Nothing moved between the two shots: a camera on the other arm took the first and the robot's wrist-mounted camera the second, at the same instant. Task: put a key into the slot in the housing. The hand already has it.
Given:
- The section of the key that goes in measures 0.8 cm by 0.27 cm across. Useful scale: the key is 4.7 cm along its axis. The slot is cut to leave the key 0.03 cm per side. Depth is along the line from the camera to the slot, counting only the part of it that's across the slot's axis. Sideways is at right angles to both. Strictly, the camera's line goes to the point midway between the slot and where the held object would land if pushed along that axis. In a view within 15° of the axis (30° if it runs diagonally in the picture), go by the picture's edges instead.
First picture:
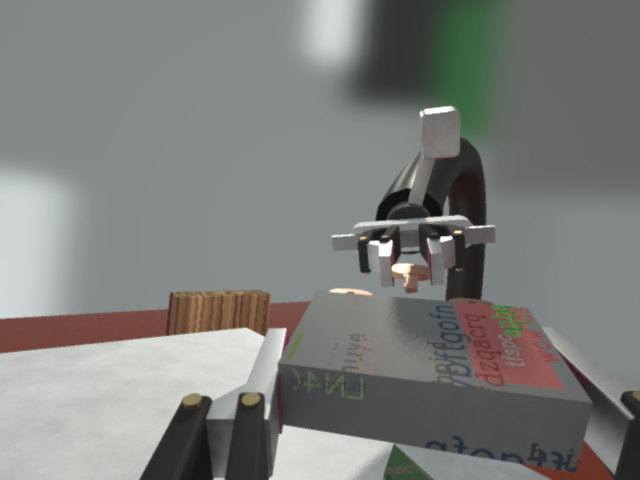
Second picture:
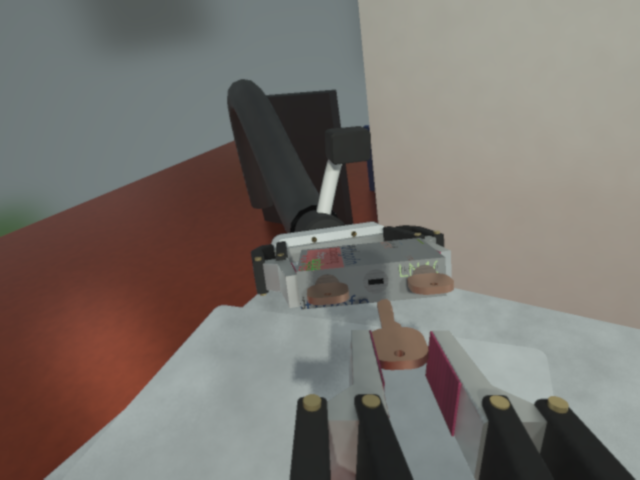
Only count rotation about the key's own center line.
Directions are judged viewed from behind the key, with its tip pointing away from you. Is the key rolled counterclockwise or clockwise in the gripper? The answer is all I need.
counterclockwise
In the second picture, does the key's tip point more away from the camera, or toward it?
away
